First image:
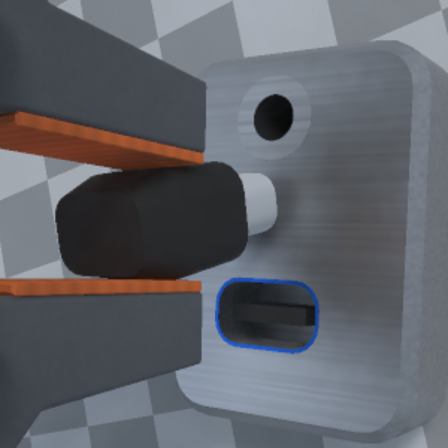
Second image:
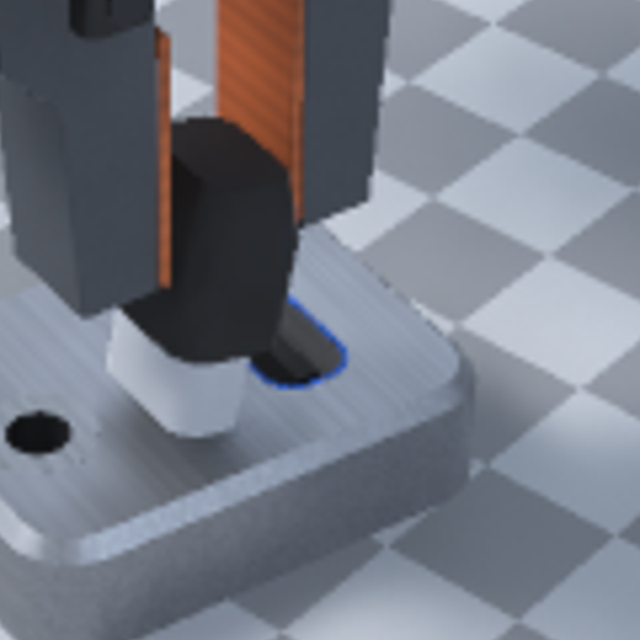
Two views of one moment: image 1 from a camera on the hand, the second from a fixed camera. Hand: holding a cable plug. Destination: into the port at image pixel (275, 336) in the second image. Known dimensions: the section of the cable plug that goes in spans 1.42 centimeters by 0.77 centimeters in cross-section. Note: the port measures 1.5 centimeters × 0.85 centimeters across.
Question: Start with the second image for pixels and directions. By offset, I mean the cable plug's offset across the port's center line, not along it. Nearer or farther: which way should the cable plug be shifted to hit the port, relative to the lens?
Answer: Farther
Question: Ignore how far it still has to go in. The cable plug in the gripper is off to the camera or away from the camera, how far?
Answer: To the camera, 11.7 mm.
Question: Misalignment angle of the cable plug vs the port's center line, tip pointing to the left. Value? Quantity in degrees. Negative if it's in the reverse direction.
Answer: 10
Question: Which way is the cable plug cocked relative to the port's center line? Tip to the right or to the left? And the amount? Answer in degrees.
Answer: left, 10 degrees
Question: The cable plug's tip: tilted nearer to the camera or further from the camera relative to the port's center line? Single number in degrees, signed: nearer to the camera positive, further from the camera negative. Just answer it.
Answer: 7
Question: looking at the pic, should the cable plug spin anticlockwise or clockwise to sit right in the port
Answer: clockwise
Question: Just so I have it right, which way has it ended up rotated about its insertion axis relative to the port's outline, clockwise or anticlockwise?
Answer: Anticlockwise
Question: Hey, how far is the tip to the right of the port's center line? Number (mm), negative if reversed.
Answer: -9.8
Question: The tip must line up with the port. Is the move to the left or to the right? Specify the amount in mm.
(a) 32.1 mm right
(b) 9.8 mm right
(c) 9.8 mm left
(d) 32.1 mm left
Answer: b
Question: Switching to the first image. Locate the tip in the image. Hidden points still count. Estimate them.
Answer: [231, 203]
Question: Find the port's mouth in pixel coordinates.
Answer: [265, 314]
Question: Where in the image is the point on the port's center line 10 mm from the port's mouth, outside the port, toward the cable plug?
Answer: [223, 317]
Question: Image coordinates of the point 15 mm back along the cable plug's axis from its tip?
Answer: [161, 219]
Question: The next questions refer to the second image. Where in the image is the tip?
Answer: [170, 393]
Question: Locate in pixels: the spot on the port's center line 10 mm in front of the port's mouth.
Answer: [276, 253]
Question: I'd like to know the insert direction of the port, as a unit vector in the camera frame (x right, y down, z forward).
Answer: [-0.02, 0.82, 0.58]
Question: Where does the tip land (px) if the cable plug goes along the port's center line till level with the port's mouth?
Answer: [170, 415]
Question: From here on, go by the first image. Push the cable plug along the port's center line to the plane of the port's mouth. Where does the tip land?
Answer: [241, 204]
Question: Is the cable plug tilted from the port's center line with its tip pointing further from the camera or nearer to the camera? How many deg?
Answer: 0 degrees
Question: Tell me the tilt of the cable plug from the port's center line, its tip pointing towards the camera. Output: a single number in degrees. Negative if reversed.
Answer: 0
